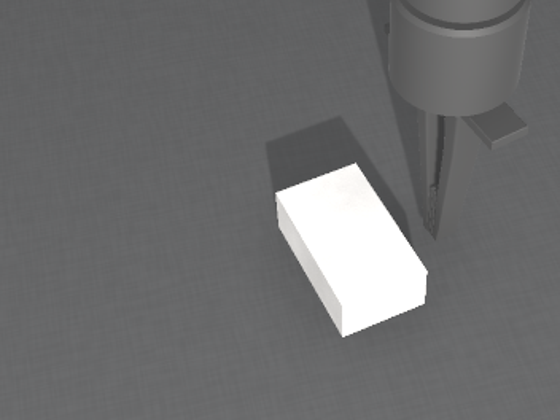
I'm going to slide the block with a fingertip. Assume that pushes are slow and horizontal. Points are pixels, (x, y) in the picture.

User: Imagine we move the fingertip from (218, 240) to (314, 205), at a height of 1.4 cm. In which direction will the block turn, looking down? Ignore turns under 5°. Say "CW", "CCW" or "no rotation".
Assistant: CW
